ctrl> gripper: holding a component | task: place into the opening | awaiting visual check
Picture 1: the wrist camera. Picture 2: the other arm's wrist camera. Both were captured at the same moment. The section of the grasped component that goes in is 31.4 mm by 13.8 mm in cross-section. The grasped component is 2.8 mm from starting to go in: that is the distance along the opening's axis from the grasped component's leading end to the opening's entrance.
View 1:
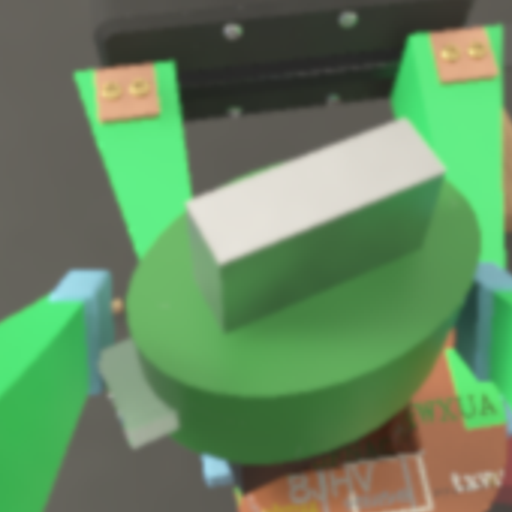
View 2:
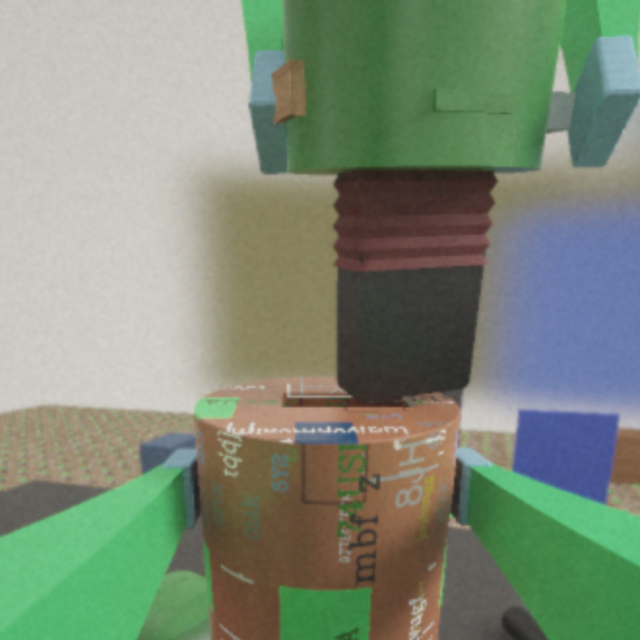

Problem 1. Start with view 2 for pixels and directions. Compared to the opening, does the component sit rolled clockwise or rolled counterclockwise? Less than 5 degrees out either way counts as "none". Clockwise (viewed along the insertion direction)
counterclockwise

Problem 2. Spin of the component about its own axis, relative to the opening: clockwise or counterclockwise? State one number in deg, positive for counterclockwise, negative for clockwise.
18.0

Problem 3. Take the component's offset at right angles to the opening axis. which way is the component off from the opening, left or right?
right

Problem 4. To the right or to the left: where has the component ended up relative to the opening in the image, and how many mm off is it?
To the right, 14 mm

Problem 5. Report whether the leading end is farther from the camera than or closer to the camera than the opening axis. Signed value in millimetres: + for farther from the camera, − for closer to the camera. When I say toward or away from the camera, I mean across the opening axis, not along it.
3

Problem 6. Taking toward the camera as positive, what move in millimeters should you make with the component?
3 mm

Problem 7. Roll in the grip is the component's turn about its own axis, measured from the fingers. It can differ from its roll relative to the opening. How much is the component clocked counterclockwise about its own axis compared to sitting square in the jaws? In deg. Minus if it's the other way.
24.7

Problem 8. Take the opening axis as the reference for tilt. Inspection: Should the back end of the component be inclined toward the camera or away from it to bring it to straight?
The back end should be inclined 5.8° away from the camera.
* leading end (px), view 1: (289, 443)
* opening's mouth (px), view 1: (348, 433)
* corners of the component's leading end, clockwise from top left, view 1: (219, 446), (332, 393), (359, 439), (244, 496)
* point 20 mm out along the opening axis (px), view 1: (357, 408)
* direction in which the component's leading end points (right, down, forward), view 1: [-0.02, 0.53, 0.85]
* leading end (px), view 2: (401, 388)
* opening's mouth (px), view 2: (346, 399)
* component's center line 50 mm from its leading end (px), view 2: (416, 168)
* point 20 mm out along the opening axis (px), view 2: (349, 320)
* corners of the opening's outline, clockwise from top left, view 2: (286, 393), (402, 393), (412, 406), (285, 406)
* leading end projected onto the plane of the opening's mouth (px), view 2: (401, 398)
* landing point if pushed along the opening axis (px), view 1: (289, 446)

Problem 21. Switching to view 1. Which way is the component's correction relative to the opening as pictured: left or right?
Right

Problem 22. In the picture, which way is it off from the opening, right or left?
left

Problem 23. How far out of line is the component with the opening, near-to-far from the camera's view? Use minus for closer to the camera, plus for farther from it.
-7 mm

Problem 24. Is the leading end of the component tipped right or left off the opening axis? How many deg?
right, 1.4 degrees
